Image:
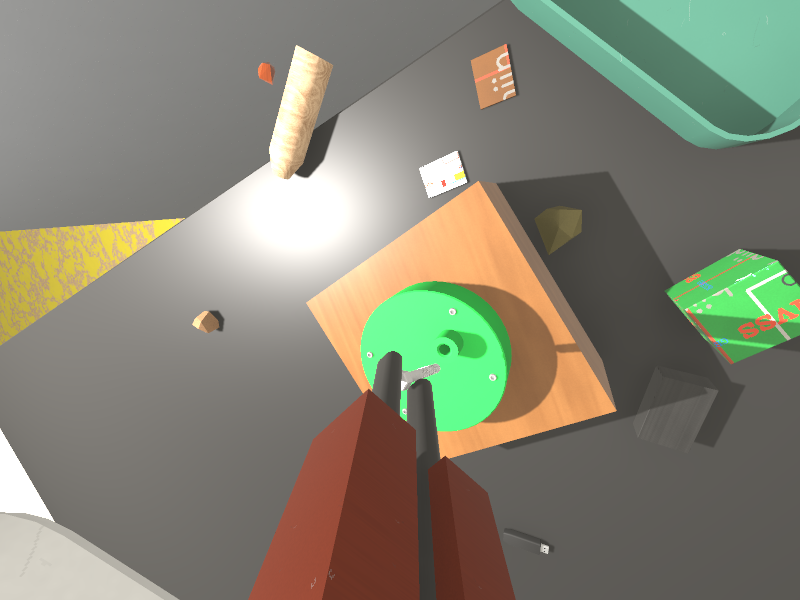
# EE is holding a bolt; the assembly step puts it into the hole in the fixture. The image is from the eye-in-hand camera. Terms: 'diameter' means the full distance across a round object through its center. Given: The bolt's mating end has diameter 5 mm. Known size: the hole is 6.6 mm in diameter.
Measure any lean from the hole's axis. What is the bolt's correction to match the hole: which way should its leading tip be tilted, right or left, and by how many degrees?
Left, 10 degrees
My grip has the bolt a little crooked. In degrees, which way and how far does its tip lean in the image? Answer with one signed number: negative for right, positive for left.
-10°
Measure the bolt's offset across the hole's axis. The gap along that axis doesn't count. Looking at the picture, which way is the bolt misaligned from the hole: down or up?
Down
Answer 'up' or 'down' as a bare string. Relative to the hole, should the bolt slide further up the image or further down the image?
up
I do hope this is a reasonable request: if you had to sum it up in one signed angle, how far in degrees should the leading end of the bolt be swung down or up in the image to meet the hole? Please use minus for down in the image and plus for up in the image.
+15°
